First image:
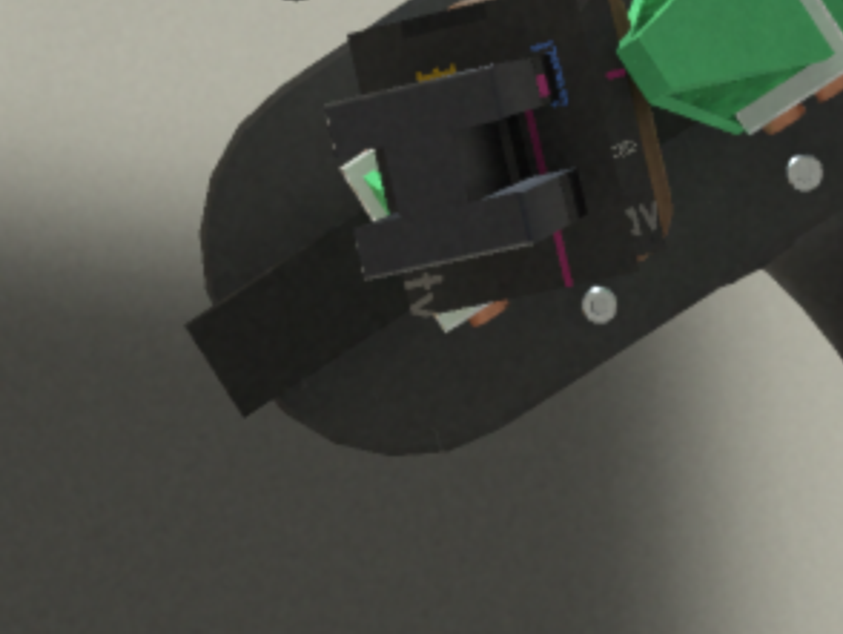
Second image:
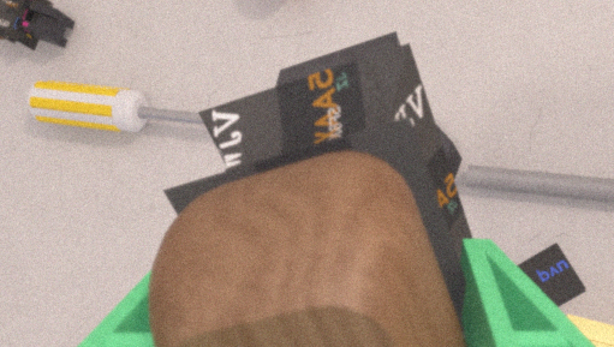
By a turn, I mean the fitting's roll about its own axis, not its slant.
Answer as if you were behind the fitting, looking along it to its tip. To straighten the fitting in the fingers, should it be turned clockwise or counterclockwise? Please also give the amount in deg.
Clockwise, 20°
